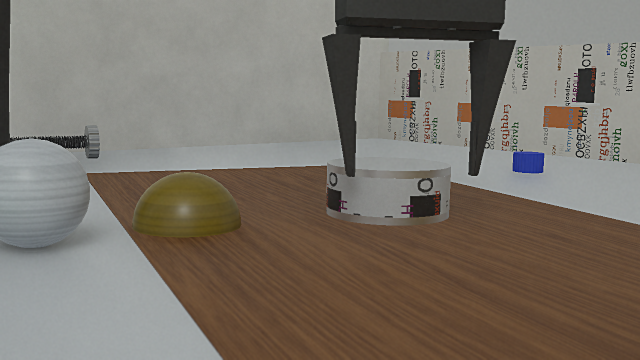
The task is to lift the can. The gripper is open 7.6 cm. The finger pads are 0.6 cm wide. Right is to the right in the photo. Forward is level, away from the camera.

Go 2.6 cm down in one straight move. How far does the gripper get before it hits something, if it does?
All the way
